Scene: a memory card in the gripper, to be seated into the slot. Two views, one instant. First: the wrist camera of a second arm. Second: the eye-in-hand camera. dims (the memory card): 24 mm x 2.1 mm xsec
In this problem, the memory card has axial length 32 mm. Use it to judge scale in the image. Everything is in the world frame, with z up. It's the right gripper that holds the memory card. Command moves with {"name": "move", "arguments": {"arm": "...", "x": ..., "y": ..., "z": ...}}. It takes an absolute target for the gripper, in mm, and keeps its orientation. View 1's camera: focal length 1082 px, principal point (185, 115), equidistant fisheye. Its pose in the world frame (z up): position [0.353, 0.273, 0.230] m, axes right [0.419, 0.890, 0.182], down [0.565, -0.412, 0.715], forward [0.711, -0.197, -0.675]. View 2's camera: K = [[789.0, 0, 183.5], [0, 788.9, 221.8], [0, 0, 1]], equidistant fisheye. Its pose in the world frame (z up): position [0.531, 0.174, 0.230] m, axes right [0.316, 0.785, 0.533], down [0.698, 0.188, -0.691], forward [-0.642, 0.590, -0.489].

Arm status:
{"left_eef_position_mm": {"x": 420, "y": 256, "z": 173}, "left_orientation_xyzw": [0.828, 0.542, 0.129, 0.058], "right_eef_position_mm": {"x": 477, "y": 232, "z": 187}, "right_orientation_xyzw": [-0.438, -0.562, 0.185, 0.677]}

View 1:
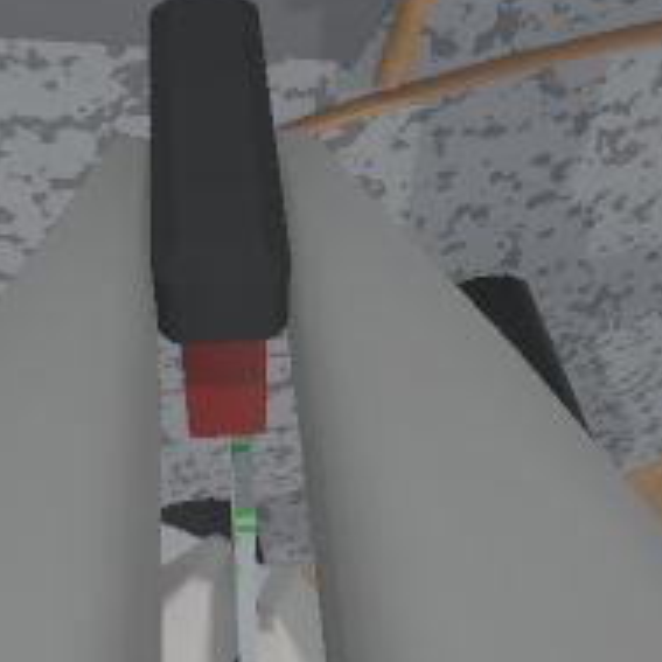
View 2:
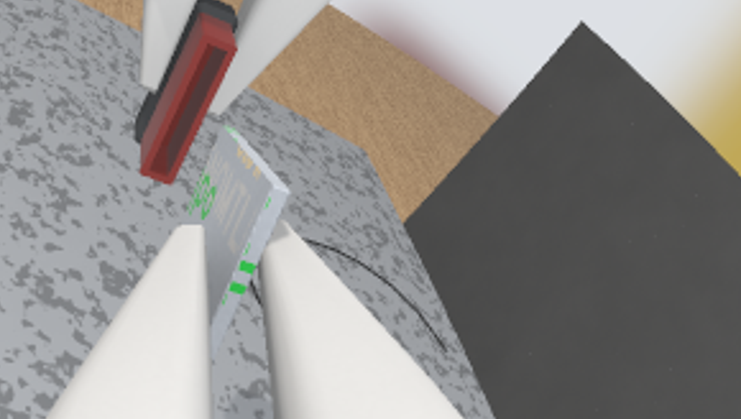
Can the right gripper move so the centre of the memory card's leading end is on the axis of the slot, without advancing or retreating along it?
{"name": "move", "arguments": {"arm": "right", "x": 476, "y": 230, "z": 189}}

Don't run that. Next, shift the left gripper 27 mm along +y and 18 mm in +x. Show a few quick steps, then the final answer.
Now at {"x": 420, "y": 256, "z": 173}
Move by {"x": 18, "y": 27, "z": 0}
x: 420 + 18 = 438
y: 256 + 27 = 283
z: 173 + 0 = 173
=> {"name": "move", "arguments": {"arm": "left", "x": 438, "y": 283, "z": 173}}
